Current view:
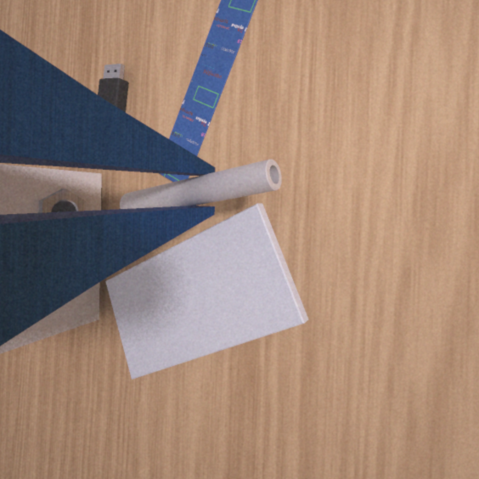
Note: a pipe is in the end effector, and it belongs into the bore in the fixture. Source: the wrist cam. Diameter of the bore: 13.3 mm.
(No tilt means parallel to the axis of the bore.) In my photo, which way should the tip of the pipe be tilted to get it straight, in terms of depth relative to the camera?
Toward the camera

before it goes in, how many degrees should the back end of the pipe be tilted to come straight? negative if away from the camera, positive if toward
-3°

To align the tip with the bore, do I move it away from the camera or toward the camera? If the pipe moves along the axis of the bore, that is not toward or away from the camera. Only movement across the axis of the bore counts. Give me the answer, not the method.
toward

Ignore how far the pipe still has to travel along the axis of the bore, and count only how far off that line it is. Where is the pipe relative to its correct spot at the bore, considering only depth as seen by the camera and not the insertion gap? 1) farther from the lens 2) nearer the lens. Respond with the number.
1

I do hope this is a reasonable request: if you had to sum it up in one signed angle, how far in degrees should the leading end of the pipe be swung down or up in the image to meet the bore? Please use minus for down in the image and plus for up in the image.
+7°

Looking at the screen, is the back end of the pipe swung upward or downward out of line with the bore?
upward
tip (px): (130, 204)
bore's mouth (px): (65, 213)
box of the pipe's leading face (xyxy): [119, 192, 141, 217]
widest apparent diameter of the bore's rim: 26 px
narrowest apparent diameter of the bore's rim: 25 px
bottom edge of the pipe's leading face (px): (131, 217)
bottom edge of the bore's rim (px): (64, 225)
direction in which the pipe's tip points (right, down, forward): [-0.87, 0.17, 0.46]
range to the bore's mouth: 20.6 cm
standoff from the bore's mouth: 4.5 cm
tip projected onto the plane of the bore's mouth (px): (70, 206)
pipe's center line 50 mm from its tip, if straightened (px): (217, 203)
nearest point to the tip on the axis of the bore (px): (125, 212)
